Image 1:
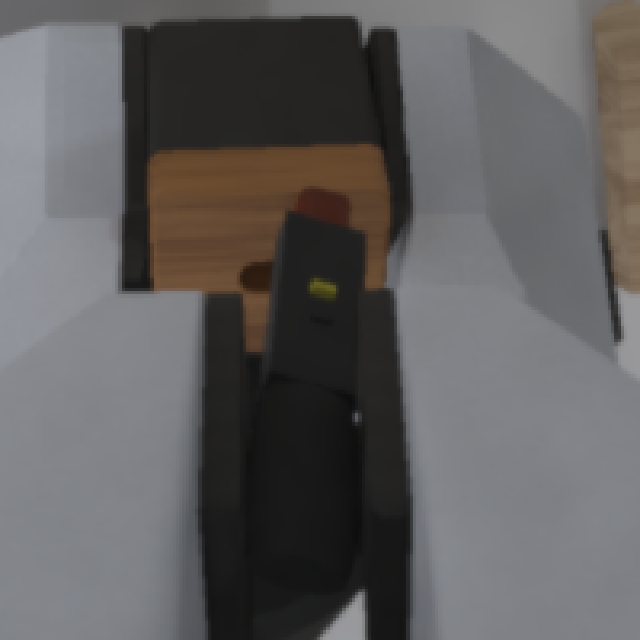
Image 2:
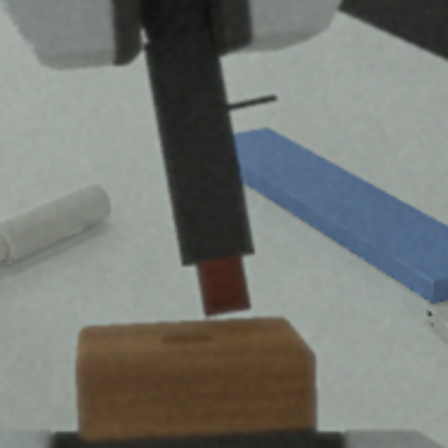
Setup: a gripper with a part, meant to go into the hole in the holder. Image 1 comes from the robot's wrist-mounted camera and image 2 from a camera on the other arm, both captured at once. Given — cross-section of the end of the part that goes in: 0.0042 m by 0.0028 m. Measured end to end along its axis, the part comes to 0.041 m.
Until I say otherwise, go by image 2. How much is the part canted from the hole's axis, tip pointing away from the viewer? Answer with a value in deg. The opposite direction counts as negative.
-11
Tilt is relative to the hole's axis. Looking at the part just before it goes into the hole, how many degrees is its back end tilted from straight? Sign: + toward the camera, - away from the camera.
-11°
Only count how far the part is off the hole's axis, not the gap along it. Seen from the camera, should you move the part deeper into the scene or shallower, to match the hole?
Shallower
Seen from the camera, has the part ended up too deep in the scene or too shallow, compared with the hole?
Too deep
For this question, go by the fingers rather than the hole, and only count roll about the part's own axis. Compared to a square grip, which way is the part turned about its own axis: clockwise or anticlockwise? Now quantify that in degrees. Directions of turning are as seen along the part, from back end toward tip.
18° clockwise
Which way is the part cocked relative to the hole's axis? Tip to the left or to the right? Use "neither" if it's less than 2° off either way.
right
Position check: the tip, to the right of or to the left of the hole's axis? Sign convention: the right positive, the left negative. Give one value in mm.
+3.4
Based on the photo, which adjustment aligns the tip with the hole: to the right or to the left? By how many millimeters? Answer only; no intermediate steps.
3.4 mm left
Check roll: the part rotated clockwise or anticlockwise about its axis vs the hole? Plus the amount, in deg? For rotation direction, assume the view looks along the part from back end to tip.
16° clockwise
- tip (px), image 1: (323, 204)
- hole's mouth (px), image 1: (270, 278)
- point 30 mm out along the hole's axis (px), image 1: (297, 591)
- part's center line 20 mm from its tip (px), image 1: (312, 353)
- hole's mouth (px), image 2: (189, 338)
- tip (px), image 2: (228, 313)
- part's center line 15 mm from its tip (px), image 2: (199, 150)
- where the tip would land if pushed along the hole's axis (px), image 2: (228, 319)
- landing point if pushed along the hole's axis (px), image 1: (323, 199)
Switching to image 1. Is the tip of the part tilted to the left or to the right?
The tip is tilted to the right.
